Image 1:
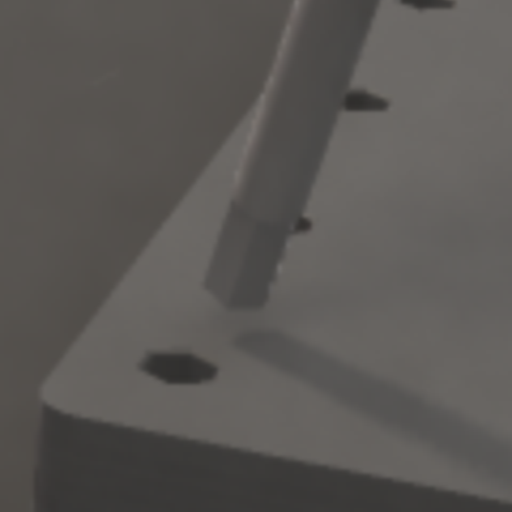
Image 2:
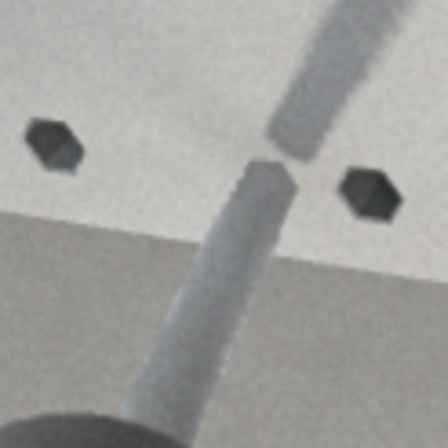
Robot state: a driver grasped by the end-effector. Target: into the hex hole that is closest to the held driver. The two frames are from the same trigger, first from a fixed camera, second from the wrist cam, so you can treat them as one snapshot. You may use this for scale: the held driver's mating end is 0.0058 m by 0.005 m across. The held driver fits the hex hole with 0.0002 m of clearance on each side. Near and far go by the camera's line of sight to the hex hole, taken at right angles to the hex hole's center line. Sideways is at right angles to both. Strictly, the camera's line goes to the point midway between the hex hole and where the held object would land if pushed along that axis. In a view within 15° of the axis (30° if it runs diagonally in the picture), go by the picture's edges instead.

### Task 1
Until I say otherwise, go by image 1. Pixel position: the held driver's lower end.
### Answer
[236, 290]
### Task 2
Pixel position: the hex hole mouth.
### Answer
[180, 365]
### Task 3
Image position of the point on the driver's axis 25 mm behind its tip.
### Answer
[320, 50]
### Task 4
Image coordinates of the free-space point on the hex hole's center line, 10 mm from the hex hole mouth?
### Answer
[189, 247]
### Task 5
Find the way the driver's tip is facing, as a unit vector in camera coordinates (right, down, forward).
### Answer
[-0.13, 0.74, 0.66]
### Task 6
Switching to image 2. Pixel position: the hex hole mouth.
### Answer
[369, 195]
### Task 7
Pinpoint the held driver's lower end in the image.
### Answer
[267, 185]
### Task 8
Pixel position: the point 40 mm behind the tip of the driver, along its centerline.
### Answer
[178, 379]
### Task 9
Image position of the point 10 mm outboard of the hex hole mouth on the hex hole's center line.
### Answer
[326, 260]
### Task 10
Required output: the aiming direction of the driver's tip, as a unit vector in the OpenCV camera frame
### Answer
[0.01, -0.40, 0.92]
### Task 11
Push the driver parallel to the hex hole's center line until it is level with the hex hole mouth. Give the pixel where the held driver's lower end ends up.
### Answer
[282, 163]
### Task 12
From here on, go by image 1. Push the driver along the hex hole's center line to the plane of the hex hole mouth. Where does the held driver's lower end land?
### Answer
[233, 329]
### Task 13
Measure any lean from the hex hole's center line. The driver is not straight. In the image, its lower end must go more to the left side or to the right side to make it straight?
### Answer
right
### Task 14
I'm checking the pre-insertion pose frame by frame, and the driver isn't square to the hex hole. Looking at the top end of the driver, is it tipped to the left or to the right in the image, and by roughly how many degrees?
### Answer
To the right, about 10°
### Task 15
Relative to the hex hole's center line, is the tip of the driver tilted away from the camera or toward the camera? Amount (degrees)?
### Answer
away, 19°
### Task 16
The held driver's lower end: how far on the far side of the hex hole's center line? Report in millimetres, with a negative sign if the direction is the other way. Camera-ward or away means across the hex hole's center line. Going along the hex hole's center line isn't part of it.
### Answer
8
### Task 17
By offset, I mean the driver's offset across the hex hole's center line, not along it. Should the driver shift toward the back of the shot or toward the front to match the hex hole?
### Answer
Toward the front
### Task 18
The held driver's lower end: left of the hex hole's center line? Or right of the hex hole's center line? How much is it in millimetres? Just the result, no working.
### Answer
right, 4 mm
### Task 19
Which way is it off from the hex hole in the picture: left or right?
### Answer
Right
